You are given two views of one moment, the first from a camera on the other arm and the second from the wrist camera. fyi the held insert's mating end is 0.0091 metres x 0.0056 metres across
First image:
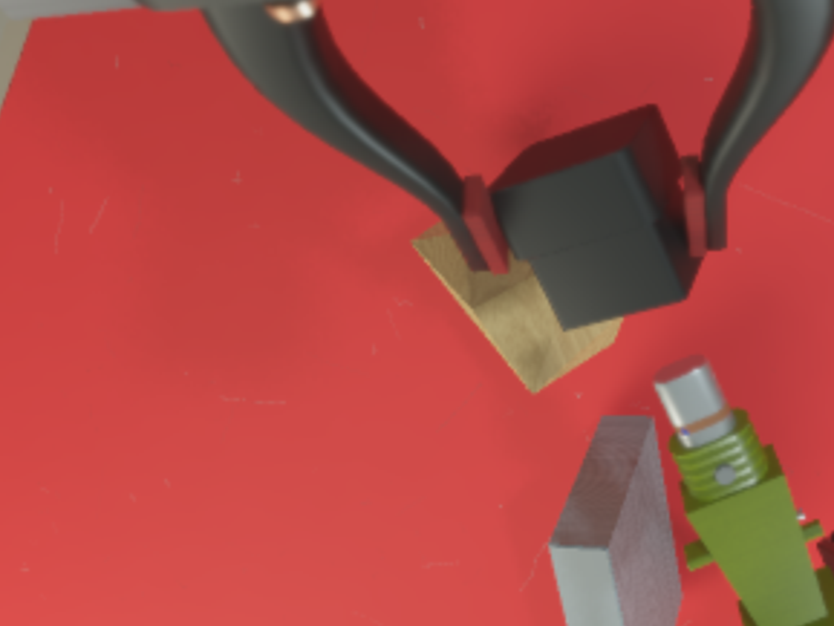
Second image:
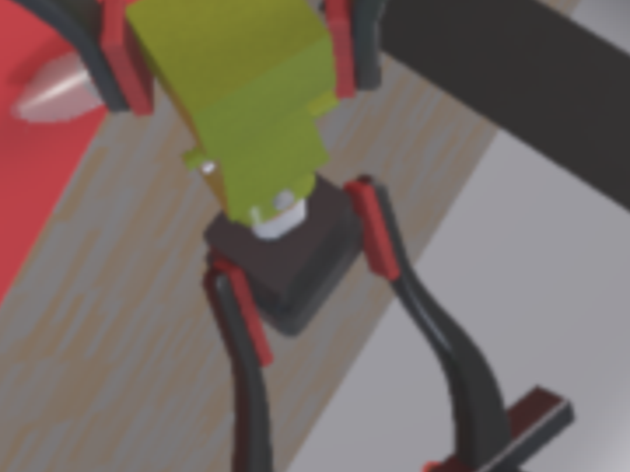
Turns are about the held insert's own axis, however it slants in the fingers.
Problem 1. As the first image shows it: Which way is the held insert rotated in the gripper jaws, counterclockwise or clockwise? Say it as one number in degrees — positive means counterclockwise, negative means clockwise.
-29

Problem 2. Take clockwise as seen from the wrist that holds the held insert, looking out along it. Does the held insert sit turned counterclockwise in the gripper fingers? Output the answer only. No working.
yes

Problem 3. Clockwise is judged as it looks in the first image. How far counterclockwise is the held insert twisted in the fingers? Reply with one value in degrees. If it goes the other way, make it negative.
-29

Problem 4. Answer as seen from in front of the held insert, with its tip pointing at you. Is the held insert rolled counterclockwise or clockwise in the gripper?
clockwise
